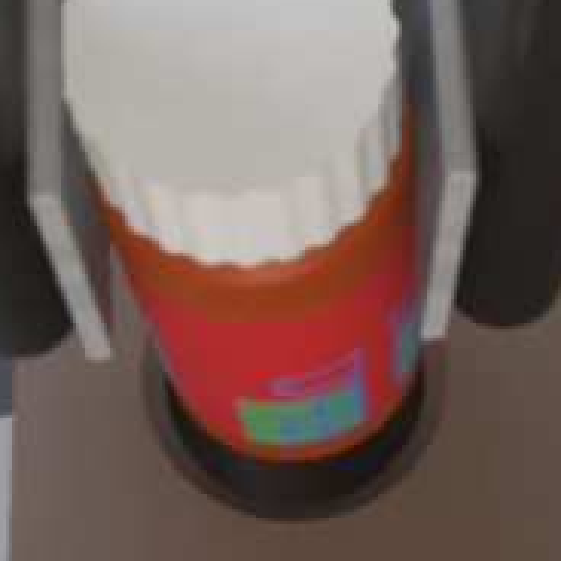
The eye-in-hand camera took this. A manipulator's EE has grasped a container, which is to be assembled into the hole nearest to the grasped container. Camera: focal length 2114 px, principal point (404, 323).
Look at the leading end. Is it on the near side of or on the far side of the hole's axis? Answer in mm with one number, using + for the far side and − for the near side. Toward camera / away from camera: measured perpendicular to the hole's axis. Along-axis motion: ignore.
1.3
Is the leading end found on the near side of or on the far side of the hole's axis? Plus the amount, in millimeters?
1.3 mm to the far side
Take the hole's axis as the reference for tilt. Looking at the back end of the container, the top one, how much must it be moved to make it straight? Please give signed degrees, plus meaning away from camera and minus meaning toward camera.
-2°
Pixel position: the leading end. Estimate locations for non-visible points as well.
(294, 343)
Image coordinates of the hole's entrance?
(295, 371)
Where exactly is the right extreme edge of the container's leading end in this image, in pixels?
(399, 337)
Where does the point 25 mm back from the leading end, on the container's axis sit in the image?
(272, 243)
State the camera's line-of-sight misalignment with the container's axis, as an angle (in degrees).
19
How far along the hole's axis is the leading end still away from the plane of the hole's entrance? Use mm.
4.7 mm
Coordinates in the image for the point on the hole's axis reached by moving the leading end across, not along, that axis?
(294, 357)
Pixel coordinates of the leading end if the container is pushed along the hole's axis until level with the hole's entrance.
(294, 357)
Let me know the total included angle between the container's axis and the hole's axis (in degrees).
4
